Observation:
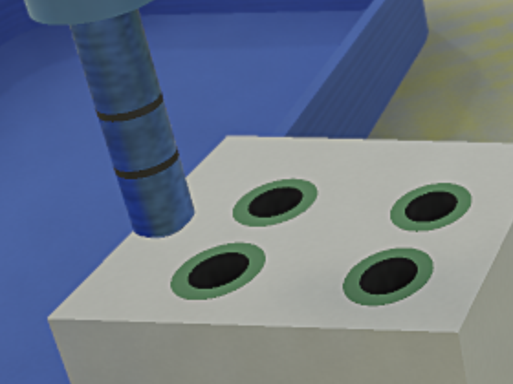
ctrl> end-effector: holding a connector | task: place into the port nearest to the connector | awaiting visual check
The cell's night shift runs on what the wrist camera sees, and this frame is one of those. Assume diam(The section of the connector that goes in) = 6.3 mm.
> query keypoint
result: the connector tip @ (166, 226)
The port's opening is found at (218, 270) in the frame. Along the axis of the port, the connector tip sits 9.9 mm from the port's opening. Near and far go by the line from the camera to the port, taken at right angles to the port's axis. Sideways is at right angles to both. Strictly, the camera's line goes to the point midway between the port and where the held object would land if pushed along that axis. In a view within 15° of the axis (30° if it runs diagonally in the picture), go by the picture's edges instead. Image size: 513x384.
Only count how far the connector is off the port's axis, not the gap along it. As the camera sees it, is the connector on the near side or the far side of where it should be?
the near side
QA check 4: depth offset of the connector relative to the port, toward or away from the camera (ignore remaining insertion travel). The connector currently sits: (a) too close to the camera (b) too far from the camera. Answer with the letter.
a
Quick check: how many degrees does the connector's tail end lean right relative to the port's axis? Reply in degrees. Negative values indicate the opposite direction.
0
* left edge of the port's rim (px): (188, 281)
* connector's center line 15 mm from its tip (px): (134, 117)
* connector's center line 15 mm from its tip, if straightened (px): (134, 117)
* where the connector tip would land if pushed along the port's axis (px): (185, 292)
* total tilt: 0 degrees
